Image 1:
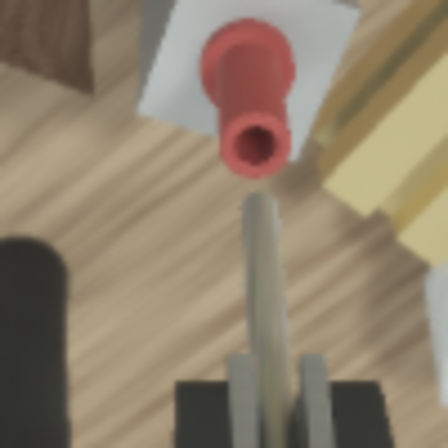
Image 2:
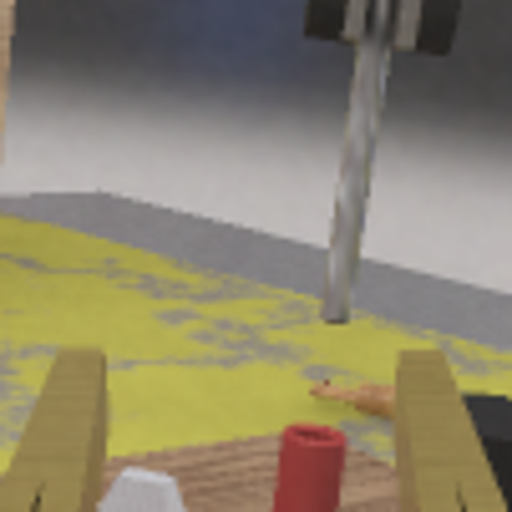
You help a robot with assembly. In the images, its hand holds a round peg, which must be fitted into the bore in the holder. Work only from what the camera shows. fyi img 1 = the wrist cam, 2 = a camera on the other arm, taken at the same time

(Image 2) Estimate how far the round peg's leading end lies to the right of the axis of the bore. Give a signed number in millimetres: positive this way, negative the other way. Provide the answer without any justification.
1

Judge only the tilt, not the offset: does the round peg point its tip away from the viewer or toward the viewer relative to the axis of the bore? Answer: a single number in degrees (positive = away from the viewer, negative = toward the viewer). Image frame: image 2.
-3

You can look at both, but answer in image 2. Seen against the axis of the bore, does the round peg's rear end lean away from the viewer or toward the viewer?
away

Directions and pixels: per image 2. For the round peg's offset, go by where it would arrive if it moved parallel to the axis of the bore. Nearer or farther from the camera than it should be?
nearer
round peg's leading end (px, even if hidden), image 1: (258, 203)
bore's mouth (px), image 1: (255, 147)
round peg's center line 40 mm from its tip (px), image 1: (274, 429)
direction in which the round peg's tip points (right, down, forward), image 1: [0.00, -0.63, 0.78]
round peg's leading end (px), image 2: (334, 322)
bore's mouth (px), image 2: (315, 432)
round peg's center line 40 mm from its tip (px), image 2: (377, 24)
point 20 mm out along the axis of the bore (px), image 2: (334, 293)
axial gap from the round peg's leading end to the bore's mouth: 16 mm
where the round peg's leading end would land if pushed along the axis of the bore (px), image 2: (319, 435)
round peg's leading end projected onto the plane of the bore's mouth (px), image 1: (252, 139)

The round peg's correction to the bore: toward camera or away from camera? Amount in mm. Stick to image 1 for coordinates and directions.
Away from camera, 1 mm.

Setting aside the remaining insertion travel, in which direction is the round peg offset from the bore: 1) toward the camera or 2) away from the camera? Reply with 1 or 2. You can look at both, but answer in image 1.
1
